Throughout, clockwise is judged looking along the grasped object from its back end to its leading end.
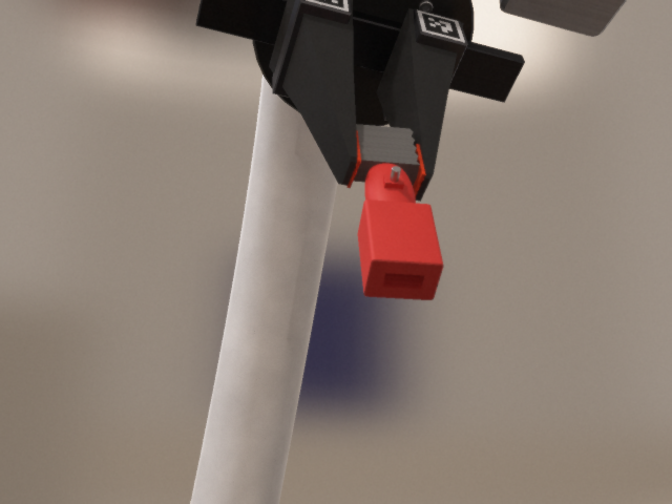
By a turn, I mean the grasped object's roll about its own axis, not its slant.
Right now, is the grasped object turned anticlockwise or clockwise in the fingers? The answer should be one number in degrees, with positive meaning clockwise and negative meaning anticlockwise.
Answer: 9.3

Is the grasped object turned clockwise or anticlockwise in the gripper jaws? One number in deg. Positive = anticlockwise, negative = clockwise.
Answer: -9.3
